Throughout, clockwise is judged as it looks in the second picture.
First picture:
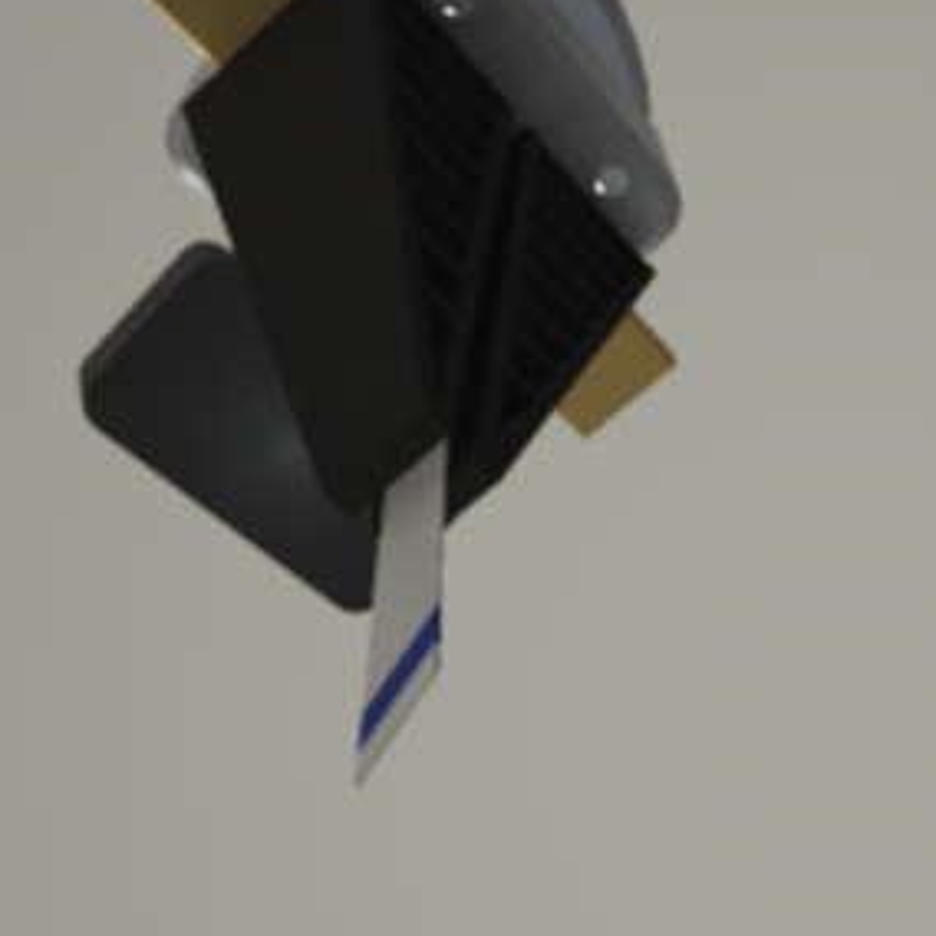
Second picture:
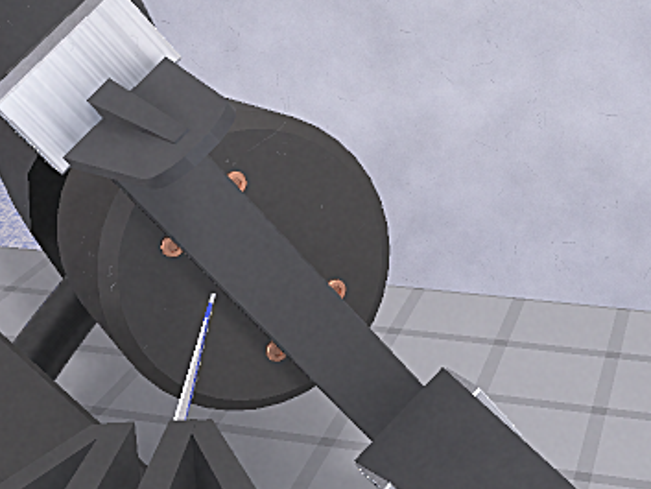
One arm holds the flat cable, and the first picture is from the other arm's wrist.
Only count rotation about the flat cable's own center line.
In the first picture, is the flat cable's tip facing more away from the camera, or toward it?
toward

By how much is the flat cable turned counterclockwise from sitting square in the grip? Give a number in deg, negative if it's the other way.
-16

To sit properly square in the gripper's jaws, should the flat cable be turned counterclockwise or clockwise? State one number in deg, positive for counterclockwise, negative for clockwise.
16

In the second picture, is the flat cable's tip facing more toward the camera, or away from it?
away
